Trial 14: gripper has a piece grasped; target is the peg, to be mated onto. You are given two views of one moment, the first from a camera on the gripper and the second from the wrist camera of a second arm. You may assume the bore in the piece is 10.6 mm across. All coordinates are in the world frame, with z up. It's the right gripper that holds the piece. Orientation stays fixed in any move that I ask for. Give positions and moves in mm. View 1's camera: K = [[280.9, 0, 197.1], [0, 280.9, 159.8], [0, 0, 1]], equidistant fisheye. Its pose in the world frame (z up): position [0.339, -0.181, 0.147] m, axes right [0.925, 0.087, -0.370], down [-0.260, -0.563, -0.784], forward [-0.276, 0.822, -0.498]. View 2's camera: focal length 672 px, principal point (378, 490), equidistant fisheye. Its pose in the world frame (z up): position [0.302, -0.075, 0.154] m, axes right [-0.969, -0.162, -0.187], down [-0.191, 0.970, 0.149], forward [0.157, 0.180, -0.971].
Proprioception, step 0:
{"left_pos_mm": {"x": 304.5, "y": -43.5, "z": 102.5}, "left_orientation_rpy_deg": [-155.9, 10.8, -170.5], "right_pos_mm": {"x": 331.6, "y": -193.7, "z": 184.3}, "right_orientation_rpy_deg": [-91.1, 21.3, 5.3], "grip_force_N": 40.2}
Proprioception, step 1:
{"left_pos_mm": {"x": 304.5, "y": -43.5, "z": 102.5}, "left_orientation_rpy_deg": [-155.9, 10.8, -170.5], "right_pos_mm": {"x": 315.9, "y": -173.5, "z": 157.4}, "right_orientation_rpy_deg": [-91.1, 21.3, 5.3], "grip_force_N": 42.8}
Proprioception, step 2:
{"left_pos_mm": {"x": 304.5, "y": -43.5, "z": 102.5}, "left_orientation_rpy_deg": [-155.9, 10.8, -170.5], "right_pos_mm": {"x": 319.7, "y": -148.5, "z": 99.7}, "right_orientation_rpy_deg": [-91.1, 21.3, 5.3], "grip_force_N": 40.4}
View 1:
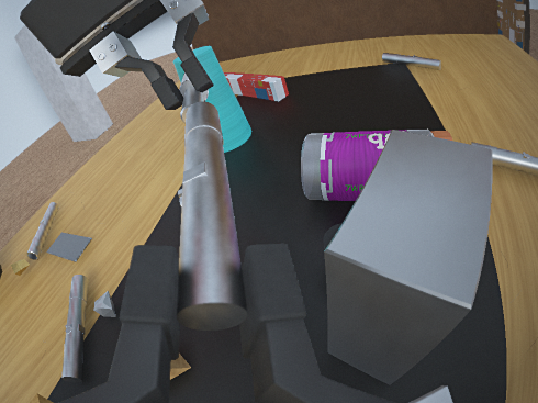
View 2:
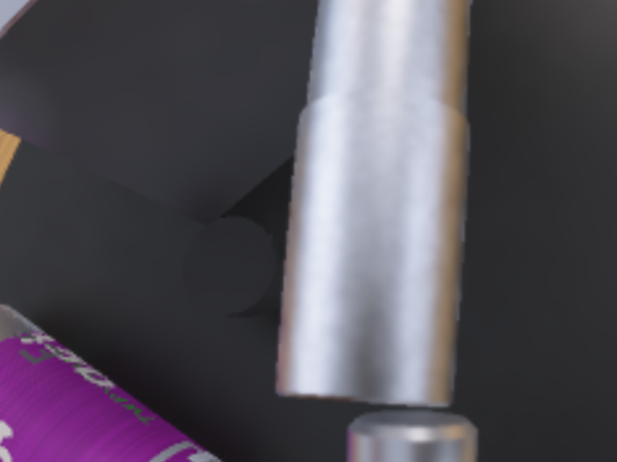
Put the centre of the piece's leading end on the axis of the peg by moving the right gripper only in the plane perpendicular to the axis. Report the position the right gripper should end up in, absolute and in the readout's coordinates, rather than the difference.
{"x": 315.5, "y": -148.9, "z": 101.4}
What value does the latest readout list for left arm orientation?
[-155.9, 10.8, -170.5]
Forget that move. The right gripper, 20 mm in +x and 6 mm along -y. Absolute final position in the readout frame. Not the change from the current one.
{"x": 339.7, "y": -154.5, "z": 99.7}
